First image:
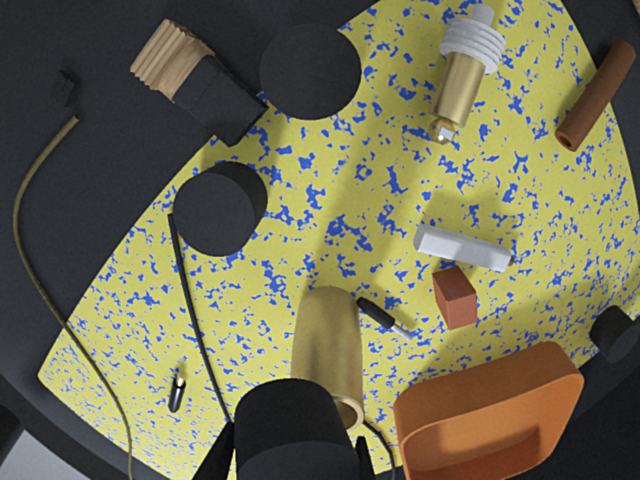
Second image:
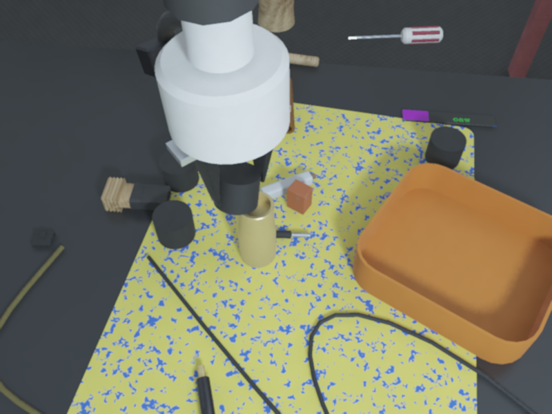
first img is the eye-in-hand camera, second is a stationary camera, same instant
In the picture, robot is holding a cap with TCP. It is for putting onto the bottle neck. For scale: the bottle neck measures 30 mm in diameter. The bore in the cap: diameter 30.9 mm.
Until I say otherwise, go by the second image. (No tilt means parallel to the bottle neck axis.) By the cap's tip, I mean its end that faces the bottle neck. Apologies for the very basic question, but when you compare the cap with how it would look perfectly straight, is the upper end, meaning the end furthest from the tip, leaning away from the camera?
Yes
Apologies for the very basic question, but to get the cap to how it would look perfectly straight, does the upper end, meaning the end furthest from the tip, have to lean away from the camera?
No
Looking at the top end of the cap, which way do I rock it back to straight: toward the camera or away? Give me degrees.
Toward the camera, 16°
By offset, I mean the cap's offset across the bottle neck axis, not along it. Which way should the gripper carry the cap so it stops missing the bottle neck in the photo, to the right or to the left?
It should carry it to the right.
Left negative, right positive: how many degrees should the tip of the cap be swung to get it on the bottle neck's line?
7°
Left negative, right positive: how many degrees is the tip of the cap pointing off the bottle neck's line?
-7°
